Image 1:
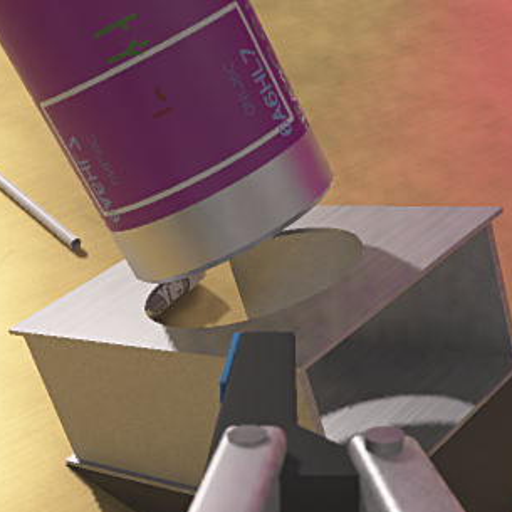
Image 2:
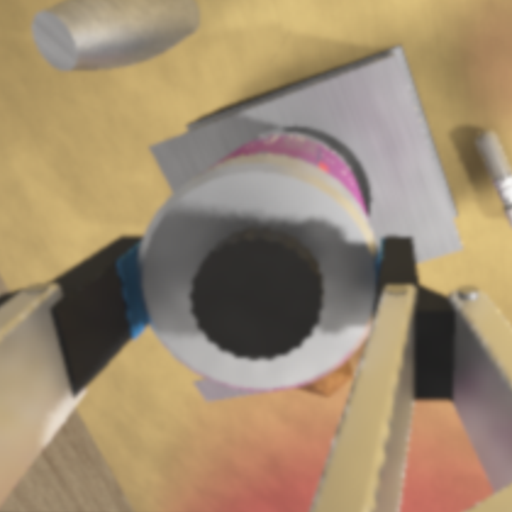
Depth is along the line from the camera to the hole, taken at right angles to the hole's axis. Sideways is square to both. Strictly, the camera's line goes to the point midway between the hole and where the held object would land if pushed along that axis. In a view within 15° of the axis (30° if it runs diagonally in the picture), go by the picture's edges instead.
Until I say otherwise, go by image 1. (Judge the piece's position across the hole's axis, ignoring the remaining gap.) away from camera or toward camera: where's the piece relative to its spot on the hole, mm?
toward camera, 2.7 mm
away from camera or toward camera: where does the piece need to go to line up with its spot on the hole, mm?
away from camera, 2.7 mm
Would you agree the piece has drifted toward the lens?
Yes
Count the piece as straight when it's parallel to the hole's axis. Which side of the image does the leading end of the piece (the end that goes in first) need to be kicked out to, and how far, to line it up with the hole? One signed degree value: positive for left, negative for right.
10°
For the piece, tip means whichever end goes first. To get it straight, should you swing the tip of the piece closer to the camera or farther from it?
farther
